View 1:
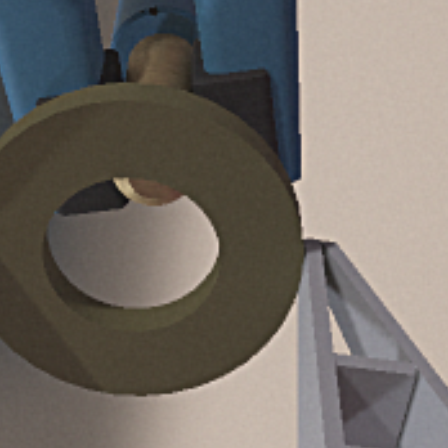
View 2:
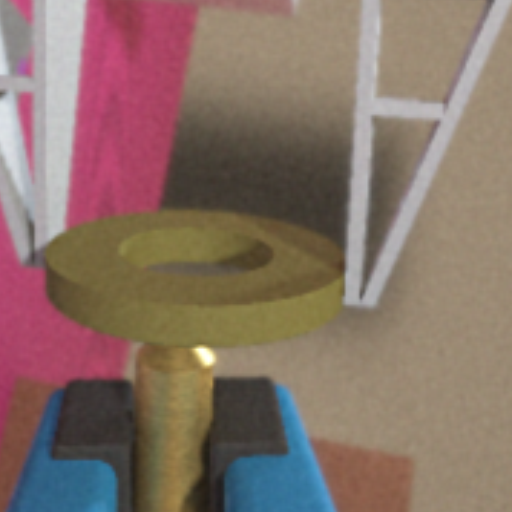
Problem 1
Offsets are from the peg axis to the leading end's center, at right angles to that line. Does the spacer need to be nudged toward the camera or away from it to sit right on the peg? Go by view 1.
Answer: Toward it

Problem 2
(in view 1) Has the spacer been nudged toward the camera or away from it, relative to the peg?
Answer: Away from it

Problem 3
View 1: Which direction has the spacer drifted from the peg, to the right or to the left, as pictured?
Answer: It has drifted to the left.

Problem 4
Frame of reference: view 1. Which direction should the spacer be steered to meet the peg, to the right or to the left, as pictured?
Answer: It should be steered to the right.
